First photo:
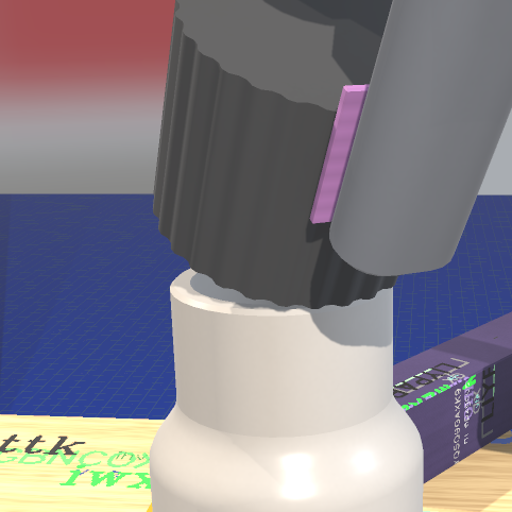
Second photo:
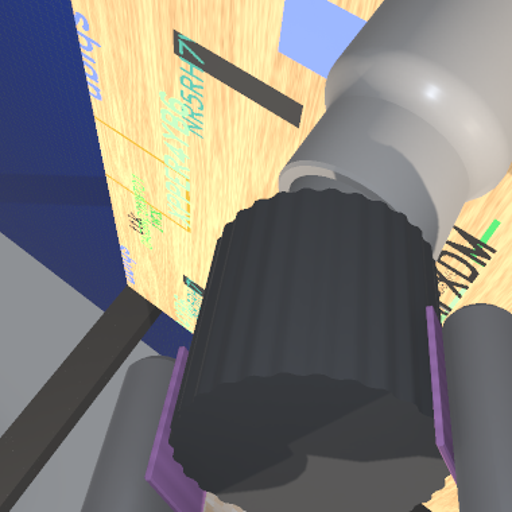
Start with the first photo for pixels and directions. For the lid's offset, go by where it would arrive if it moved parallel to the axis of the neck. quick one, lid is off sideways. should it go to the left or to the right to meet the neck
to the left
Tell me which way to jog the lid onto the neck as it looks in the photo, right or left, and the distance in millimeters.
Left, 1.1 millimeters
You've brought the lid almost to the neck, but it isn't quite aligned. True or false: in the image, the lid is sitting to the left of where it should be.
False
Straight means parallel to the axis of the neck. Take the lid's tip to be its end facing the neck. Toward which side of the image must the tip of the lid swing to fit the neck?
Right
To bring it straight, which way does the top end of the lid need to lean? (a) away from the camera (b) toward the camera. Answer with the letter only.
a
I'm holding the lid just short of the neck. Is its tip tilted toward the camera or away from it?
Away from the camera.
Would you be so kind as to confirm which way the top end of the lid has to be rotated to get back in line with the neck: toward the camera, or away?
Away
